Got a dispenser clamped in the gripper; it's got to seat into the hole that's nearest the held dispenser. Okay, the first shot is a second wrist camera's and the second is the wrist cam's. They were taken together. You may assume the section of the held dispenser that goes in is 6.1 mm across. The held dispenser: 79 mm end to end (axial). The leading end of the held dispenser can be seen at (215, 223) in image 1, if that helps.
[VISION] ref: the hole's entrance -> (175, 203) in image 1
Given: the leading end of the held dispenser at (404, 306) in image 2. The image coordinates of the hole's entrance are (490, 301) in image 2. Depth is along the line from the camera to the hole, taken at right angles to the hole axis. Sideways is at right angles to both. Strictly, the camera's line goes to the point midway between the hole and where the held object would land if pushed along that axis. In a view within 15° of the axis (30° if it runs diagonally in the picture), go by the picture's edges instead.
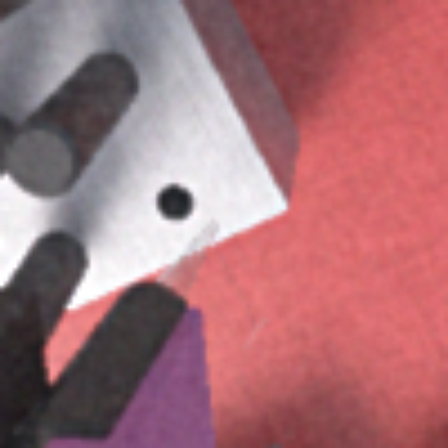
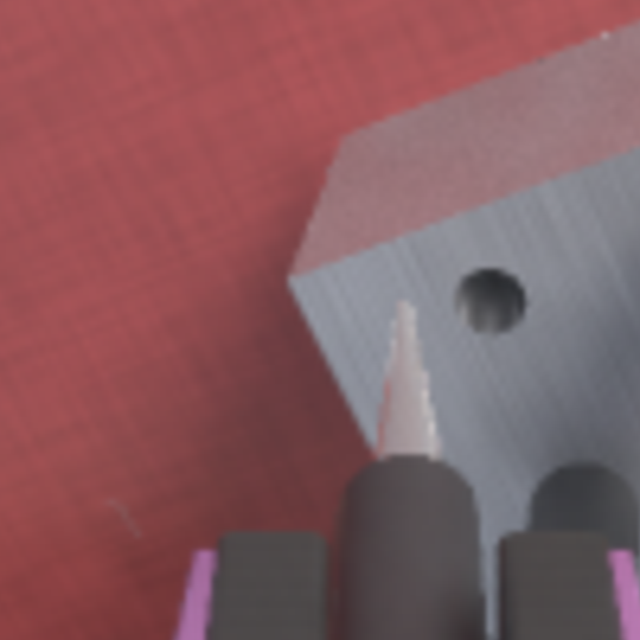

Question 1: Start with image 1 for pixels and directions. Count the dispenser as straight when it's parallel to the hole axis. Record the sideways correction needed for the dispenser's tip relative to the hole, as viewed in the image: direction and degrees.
Left, 6°
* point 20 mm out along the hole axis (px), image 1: (155, 248)
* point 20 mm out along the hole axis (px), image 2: (473, 397)
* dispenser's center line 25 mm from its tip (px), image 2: (406, 439)
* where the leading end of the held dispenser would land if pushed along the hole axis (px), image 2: (410, 281)
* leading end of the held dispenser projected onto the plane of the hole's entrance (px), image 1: (219, 211)

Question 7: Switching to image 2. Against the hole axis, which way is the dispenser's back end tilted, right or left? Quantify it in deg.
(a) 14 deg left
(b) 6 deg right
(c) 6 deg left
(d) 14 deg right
b
